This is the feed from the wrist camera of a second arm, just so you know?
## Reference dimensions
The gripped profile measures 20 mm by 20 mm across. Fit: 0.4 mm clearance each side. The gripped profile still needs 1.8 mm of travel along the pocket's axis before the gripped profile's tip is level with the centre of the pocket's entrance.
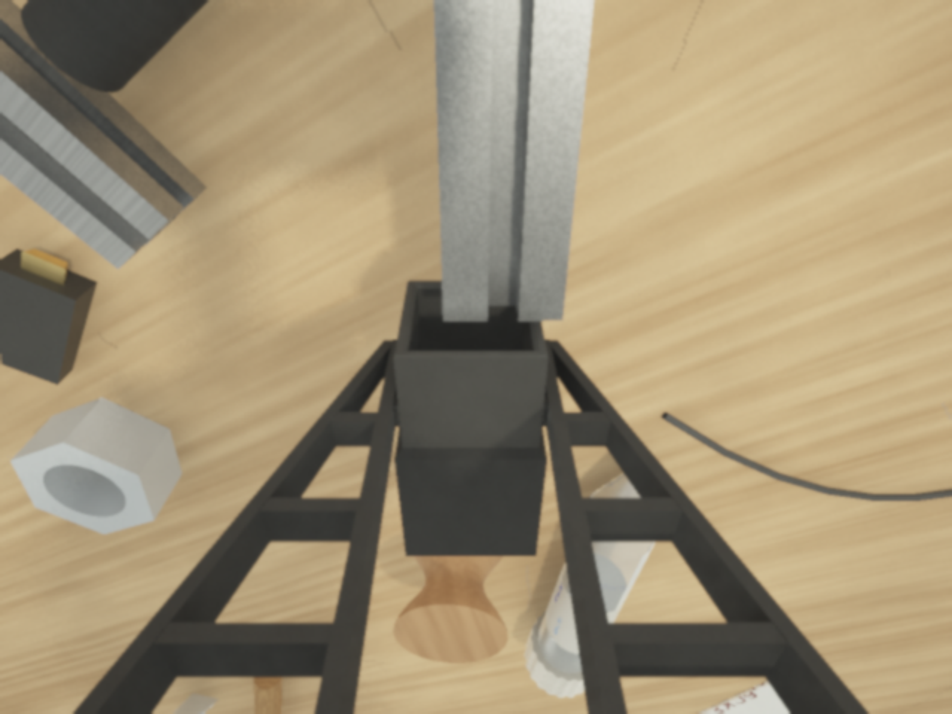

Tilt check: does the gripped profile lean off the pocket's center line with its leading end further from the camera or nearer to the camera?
Nearer
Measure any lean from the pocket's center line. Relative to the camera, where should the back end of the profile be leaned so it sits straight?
Toward the camera
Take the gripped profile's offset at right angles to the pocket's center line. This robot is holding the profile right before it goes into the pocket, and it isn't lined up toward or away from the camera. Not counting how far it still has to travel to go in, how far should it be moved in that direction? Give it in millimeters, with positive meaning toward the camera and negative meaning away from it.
+3.8 mm
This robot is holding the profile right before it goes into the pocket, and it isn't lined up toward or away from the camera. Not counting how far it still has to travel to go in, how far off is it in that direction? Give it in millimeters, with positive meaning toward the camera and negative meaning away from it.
-3.8 mm
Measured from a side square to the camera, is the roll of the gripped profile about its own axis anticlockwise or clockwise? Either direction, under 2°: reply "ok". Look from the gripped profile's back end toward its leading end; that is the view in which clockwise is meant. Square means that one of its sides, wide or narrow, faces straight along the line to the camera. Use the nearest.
Anticlockwise
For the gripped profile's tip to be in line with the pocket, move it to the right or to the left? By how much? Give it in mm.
Left, 5.1 mm
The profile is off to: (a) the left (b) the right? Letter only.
b
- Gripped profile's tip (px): [499, 294]
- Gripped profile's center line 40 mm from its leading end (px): [507, 45]
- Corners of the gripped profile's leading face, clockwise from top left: [446, 272], [547, 272], [562, 320], [443, 321]
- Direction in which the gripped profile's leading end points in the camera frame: [0.00, 0.85, 0.53]
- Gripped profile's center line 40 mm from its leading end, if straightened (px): [508, 47]
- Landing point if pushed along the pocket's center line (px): [499, 303]
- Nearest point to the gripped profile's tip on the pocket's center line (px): [470, 305]
